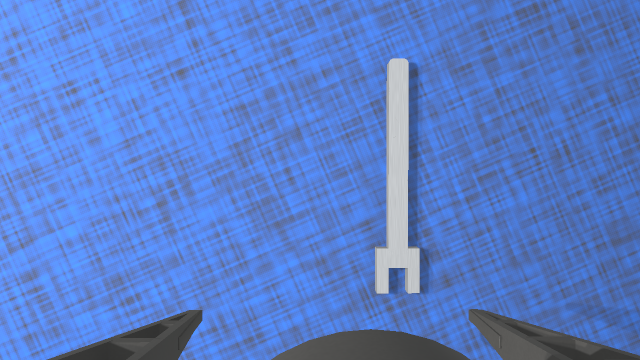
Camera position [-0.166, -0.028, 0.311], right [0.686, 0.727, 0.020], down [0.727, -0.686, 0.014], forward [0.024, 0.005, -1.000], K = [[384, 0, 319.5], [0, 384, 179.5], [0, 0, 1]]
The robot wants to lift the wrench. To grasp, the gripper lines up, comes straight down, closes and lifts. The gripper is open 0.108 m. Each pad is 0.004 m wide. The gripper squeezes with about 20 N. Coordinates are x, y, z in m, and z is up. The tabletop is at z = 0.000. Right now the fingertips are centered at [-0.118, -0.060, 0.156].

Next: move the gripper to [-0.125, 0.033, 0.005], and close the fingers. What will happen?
It's held firmly, and lifts cleanly.

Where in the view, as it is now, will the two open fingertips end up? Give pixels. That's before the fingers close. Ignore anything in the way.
[334, 158] and [469, 159]

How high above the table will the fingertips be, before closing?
0.005 m

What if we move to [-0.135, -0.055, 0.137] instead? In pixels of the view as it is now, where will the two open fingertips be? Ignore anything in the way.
[194, 265] and [432, 265]

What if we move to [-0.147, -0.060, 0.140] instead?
[167, 254] and [409, 254]

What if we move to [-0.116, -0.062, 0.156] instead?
[201, 323] and [466, 322]

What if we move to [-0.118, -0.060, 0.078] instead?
[239, 268] and [416, 268]

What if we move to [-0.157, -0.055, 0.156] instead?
[142, 238] and [411, 238]

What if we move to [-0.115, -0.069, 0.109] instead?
[219, 298] and [423, 298]

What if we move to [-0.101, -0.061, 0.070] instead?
[258, 285] and [429, 285]
